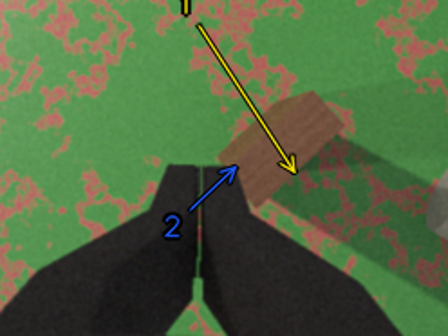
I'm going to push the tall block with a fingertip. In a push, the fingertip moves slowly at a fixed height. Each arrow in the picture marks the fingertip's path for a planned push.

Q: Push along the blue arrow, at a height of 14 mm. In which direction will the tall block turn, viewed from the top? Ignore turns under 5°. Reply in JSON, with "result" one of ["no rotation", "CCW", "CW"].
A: {"result": "no rotation"}
